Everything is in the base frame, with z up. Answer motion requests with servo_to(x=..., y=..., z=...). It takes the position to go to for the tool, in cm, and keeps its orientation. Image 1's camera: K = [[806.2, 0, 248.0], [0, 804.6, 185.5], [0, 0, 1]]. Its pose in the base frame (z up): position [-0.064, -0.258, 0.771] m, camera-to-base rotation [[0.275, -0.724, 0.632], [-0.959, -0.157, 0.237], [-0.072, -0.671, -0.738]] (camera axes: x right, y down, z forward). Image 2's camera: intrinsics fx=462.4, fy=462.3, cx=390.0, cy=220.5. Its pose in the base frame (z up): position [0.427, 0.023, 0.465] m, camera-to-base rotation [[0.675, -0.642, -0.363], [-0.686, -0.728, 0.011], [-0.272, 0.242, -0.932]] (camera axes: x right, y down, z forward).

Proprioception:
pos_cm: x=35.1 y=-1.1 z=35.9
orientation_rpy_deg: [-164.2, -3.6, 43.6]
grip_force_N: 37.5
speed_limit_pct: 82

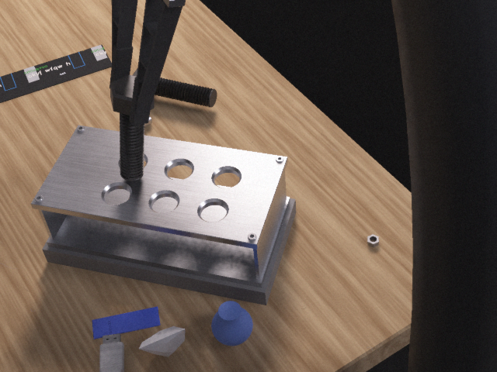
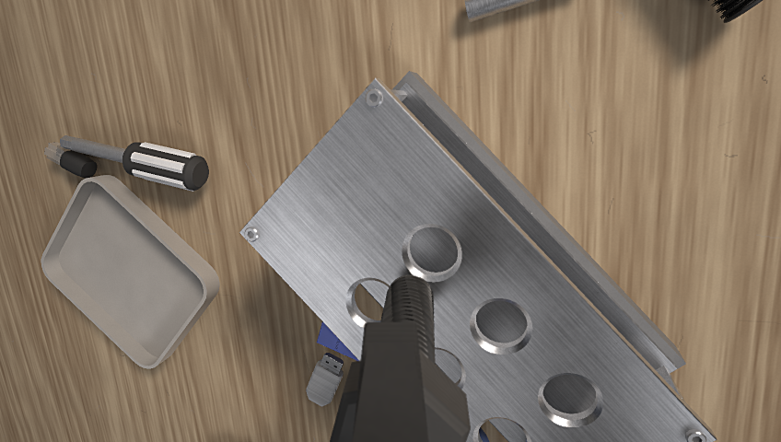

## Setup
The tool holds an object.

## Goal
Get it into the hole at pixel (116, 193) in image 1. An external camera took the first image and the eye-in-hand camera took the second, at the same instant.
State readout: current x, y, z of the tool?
x=35.1 y=-1.1 z=35.9

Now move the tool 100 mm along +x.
servo_to(x=45.1, y=-1.1, z=35.9)

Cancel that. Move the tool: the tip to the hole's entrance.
servo_to(x=33.2, y=-0.4, z=35.4)
